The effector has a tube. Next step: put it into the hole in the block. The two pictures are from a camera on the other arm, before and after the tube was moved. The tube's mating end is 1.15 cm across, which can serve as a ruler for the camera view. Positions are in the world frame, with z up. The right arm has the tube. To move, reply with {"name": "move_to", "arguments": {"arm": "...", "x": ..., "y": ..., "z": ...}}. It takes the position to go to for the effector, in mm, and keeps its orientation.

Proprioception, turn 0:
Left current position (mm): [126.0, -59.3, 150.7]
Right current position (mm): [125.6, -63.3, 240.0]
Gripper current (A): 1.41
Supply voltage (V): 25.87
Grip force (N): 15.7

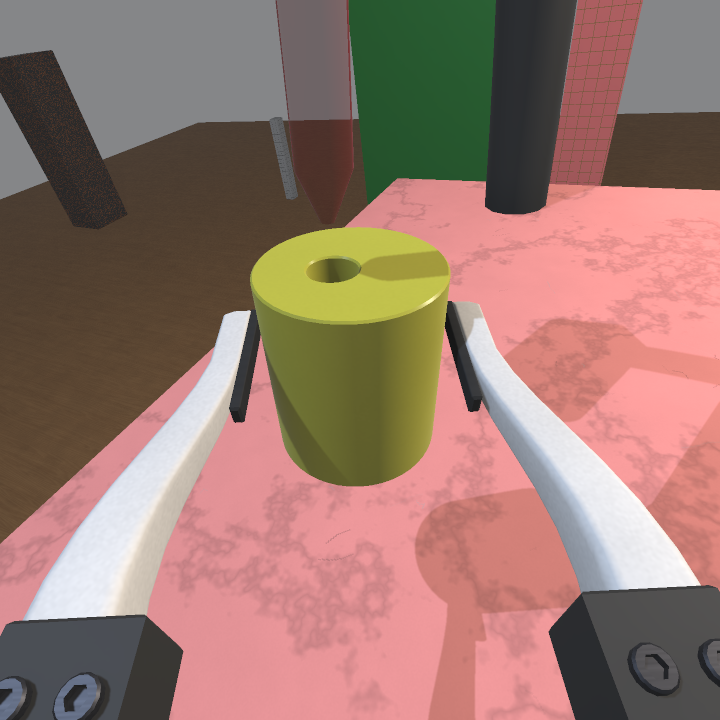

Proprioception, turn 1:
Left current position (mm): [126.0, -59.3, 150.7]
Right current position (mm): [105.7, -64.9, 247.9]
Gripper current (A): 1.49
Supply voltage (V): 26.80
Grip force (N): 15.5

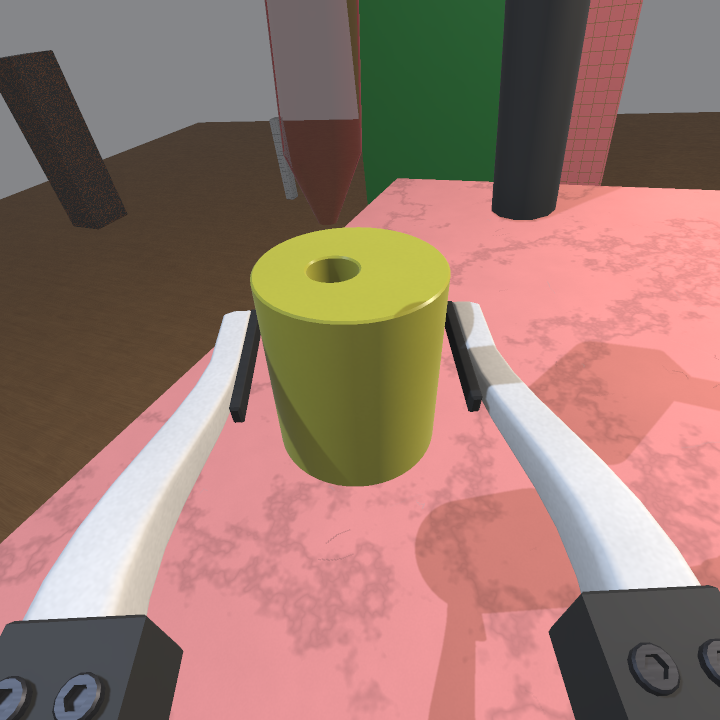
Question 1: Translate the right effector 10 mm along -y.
{"name": "move_to", "arguments": {"arm": "right", "x": 105.7, "y": -74.9, "z": 247.9}}
